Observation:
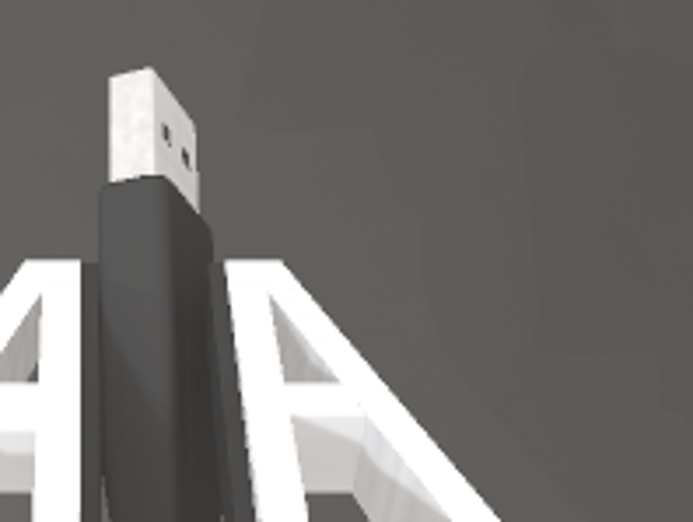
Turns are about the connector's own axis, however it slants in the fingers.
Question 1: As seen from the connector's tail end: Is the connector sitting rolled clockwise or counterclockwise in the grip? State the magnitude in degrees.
counterclockwise, 24.2 degrees

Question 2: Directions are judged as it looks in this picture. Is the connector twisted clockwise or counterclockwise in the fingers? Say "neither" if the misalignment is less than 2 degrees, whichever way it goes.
counterclockwise
